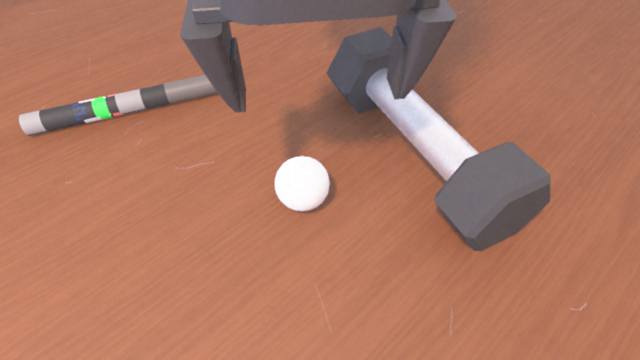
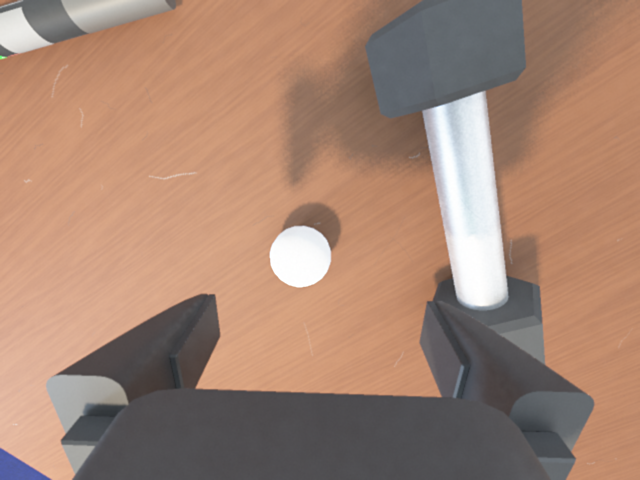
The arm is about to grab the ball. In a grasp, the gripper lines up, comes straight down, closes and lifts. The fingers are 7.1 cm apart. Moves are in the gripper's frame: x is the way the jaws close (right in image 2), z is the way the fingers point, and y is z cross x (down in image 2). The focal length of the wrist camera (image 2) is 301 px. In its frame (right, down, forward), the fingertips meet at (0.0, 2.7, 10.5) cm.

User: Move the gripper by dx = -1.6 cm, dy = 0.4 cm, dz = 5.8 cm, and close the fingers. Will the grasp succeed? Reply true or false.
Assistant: true

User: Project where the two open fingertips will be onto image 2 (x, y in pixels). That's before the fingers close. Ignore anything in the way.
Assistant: (225, 254) and (358, 258)

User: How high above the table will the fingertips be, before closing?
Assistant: 1.9 cm

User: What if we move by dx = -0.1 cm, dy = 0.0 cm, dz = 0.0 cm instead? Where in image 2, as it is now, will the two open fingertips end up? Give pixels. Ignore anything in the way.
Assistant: (217, 315) and (420, 321)

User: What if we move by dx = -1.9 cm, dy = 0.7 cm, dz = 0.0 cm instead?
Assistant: (169, 329) and (367, 336)
